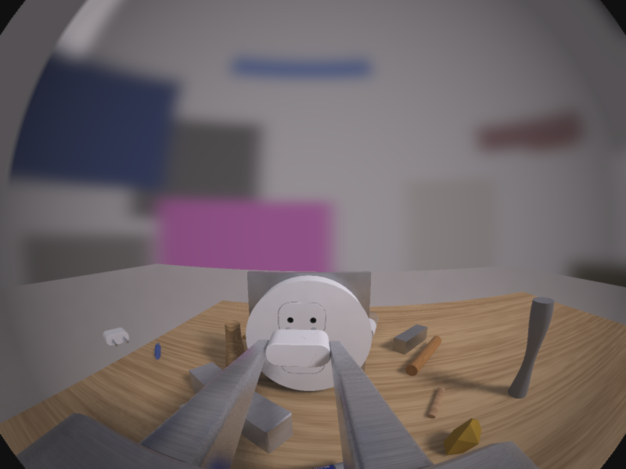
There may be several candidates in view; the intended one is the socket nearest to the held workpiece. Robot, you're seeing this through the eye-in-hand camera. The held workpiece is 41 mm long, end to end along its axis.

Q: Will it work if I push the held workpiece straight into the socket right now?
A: Yes. It's lined up and straight, so guide it straight in.

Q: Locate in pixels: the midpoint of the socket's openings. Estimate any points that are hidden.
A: [301, 320]

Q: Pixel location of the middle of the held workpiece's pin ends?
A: [301, 329]

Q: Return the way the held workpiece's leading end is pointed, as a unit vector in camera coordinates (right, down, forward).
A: [0.00, 0.00, 1.00]

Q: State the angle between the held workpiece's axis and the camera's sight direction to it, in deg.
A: 24 degrees

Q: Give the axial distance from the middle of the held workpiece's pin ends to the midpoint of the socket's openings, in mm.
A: 20.0 mm

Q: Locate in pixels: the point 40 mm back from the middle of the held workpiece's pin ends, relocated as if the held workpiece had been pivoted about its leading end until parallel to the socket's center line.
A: [297, 355]

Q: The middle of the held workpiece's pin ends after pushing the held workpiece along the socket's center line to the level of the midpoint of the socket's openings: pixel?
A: [302, 320]
